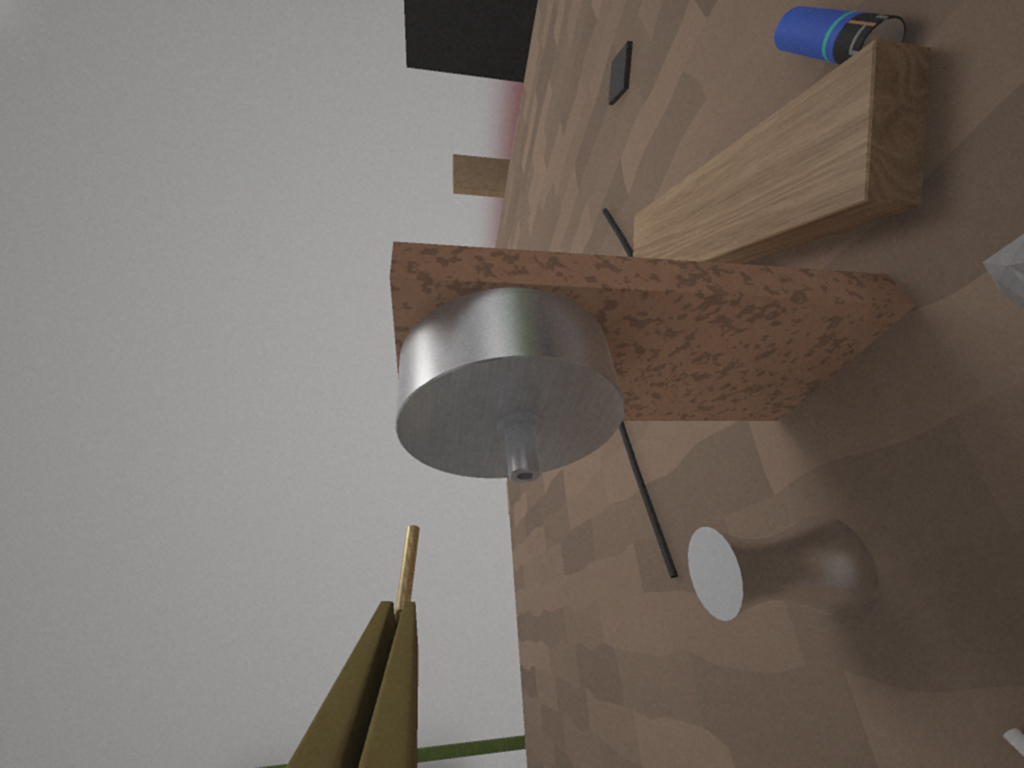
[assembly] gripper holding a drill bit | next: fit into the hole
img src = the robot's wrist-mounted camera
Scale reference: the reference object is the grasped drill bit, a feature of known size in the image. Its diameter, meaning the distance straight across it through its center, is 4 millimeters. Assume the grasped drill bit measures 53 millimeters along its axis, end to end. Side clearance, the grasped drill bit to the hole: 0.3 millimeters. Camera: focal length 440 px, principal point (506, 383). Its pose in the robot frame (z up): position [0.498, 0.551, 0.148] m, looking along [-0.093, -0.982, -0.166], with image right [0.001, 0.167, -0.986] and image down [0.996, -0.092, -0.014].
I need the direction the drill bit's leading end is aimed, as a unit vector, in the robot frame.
[-0.85, -0.51, -0.09]
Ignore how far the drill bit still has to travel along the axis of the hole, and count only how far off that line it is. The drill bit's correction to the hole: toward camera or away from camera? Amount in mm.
Toward camera, 28.7 mm.
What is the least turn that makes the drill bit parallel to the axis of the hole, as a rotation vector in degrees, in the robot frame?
[-3, 5, 1]
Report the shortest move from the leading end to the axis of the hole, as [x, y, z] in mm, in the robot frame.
[-16.4, 26.6, -29.7]
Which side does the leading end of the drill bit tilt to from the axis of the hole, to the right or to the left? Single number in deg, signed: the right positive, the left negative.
5.4
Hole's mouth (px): (525, 476)
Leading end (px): (413, 526)
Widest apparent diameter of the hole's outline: 17 px
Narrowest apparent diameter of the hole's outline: 7 px
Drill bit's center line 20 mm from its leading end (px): (404, 597)
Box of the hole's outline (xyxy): [516, 472, 533, 480]
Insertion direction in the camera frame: [-0.09, -0.80, 0.59]
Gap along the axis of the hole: 1.4 mm
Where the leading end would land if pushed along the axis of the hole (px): (413, 522)
